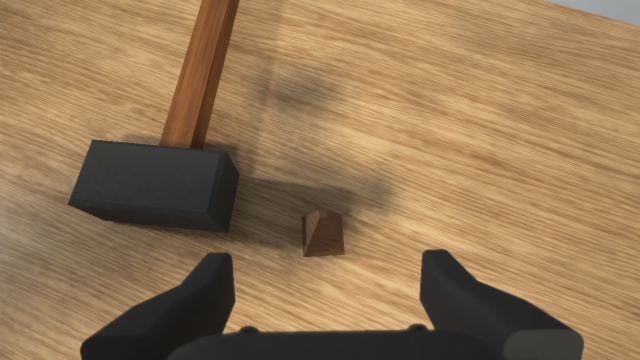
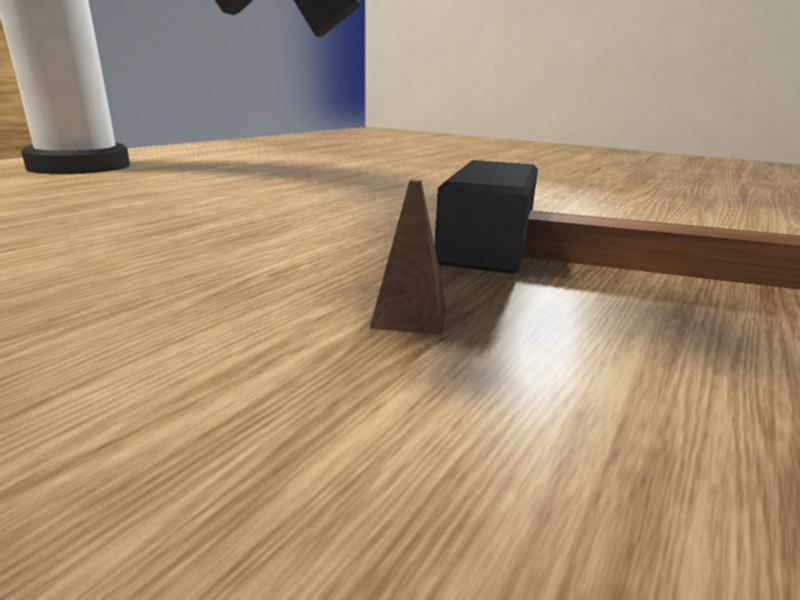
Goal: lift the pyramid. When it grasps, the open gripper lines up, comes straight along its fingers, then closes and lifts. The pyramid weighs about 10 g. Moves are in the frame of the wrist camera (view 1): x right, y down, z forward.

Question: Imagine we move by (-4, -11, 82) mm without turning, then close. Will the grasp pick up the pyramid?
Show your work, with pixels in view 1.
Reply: Open fingertips: (260, 222) and (373, 220)
Their height above the table: 38 mm
Way in: clear.
The fingers overlap it by 15 mm from their tips.
Width at the pads: 13 mm
Once gripped, the pads press on it about 20° from head-on.
Weight: about 10 g
Center of mass: (322, 230)
The pads can hold that.
Answer: Yes

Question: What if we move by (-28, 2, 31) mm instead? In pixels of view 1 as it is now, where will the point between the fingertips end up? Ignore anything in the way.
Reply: (263, 262)

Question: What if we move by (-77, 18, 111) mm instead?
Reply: (209, 259)

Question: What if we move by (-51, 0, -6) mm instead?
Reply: (178, 284)
